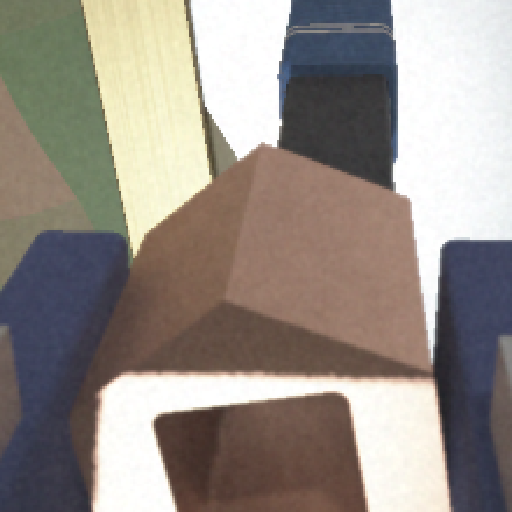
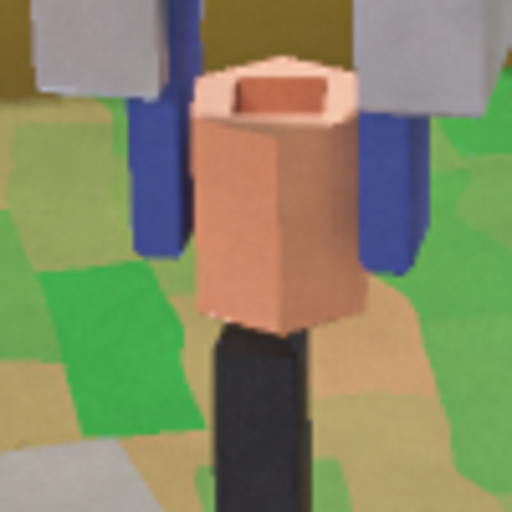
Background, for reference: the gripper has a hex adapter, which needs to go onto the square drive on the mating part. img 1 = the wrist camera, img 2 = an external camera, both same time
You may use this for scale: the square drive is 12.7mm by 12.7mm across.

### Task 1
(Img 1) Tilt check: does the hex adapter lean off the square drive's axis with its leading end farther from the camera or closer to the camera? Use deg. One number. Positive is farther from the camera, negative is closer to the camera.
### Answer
+4
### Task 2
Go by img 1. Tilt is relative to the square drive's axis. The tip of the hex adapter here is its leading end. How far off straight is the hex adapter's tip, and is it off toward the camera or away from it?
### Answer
4°, away from the camera
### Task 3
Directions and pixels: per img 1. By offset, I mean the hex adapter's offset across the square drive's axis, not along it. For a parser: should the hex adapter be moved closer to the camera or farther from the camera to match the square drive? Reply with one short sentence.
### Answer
It should be moved farther from the camera.
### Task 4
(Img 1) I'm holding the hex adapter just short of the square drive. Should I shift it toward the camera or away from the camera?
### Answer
I should shift it away from the camera.
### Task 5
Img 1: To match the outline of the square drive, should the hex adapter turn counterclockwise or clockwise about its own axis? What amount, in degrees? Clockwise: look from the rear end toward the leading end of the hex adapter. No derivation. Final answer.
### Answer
clockwise, 7°
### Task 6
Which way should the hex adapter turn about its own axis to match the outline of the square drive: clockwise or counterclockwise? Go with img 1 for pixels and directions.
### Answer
clockwise
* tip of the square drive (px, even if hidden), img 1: (332, 269)
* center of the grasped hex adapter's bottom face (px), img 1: (290, 284)
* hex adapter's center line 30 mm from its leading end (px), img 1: (266, 477)
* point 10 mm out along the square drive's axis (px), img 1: (330, 322)
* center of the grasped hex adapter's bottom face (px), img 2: (284, 291)
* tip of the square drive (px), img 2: (261, 325)
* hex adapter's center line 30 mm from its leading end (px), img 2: (279, 101)
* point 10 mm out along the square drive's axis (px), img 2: (260, 262)
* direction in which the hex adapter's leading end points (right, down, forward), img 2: [0.05, 0.88, 0.47]
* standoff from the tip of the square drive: 6.4 mm
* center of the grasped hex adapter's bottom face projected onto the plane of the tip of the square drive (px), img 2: (284, 332)
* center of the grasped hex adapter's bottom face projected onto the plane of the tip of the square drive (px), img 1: (293, 251)
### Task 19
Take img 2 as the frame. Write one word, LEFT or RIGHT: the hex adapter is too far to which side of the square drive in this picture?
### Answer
RIGHT
